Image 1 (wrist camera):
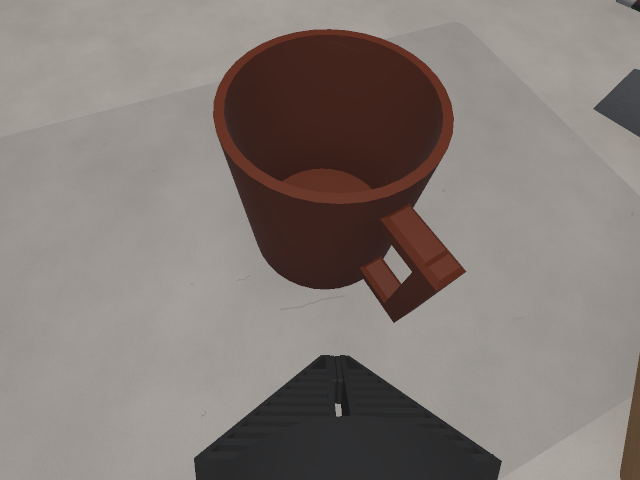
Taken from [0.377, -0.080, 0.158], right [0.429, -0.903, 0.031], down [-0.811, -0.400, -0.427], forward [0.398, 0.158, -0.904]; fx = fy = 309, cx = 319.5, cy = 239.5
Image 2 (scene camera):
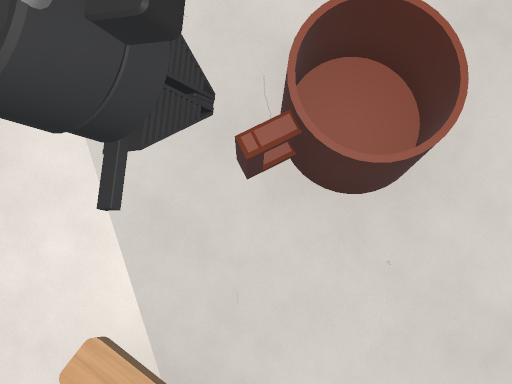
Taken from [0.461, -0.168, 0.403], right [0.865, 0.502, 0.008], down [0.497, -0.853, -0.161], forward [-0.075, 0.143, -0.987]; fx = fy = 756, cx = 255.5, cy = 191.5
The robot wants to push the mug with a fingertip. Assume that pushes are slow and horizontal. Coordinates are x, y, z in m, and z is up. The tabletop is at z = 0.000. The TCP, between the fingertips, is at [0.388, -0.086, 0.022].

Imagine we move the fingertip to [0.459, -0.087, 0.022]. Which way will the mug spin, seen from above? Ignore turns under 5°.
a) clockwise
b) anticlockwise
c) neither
b

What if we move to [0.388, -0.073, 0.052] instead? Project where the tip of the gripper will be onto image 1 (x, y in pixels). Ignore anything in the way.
[305, 342]

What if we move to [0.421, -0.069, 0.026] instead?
[331, 275]
